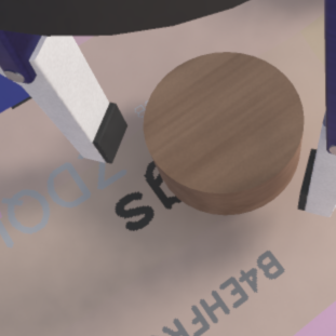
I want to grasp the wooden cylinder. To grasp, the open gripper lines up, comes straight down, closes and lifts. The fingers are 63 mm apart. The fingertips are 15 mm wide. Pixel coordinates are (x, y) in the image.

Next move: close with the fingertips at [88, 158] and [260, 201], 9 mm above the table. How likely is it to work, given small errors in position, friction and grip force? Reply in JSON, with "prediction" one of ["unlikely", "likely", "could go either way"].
{"prediction": "unlikely"}
